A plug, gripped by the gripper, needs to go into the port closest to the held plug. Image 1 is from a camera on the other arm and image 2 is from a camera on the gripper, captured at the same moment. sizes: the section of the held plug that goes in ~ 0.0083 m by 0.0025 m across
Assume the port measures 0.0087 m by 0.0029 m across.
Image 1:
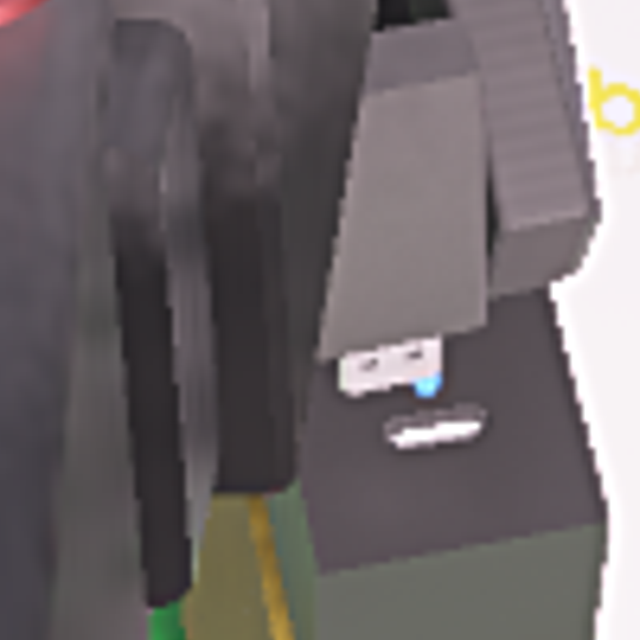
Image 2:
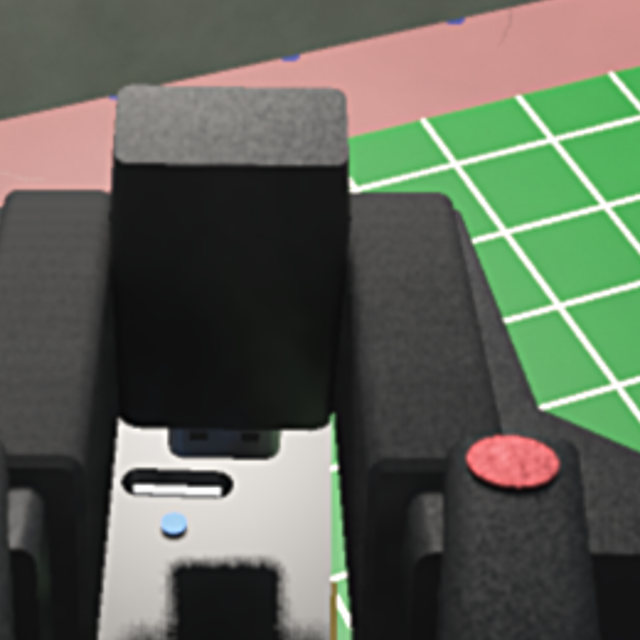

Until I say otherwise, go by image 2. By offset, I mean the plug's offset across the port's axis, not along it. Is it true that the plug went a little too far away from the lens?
No

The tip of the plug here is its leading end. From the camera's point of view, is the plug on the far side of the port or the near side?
The near side

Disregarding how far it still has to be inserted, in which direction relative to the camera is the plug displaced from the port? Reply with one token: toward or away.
toward

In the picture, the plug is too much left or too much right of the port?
Too much right

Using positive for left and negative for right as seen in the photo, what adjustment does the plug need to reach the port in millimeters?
+3.5 mm

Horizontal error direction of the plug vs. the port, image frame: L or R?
R

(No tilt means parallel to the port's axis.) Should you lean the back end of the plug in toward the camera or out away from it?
away

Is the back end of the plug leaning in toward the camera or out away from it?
toward
